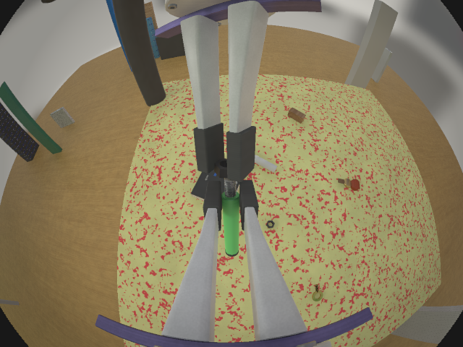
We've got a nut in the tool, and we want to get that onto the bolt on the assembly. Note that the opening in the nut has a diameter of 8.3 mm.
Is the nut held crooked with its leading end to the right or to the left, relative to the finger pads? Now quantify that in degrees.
7.3° left
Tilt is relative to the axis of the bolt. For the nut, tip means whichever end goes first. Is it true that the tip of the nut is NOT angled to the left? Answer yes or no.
no
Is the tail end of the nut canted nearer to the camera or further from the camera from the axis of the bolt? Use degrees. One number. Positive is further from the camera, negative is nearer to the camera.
-6.0
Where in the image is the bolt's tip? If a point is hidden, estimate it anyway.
[230, 177]
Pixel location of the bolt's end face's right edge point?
[235, 177]
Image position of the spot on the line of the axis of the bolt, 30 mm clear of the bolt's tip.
[229, 133]
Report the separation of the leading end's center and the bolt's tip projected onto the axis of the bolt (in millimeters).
3
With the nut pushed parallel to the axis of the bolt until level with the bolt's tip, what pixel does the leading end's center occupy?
[225, 176]
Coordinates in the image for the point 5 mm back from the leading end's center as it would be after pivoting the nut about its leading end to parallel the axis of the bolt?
[225, 165]
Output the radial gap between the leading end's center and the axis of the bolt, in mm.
3
